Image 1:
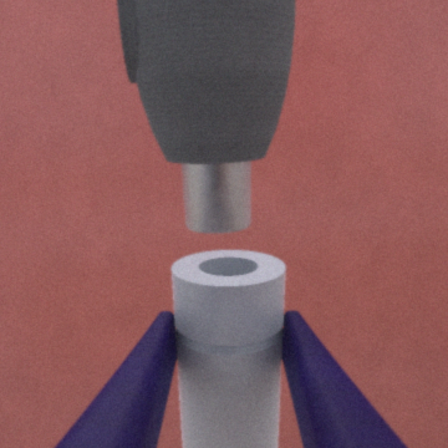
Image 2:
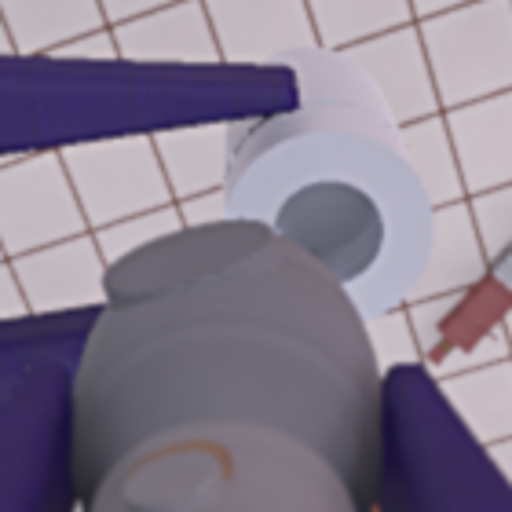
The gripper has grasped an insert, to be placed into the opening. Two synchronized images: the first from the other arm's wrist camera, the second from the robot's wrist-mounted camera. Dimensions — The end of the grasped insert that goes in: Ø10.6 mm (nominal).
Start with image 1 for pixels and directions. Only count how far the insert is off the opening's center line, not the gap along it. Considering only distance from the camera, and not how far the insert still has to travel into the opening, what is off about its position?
It is too close to the camera
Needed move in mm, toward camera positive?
-9.4 mm
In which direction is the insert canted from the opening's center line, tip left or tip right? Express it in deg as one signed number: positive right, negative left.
1
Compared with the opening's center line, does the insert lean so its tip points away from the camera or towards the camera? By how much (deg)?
1° away
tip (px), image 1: (218, 225)
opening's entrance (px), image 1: (228, 266)
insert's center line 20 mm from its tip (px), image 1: (213, 89)
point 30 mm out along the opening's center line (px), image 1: (226, 93)
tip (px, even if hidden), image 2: (235, 269)
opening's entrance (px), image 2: (328, 234)
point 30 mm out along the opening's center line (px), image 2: (352, 356)
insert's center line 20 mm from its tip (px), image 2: (231, 353)
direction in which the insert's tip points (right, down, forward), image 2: [0.03, -0.38, 0.92]
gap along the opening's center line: 10.1 mm
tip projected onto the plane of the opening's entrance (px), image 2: (235, 234)
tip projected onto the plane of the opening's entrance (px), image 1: (219, 283)
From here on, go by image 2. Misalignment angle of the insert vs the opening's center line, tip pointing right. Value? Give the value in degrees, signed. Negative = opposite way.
1
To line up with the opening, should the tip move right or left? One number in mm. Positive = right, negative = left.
9.5
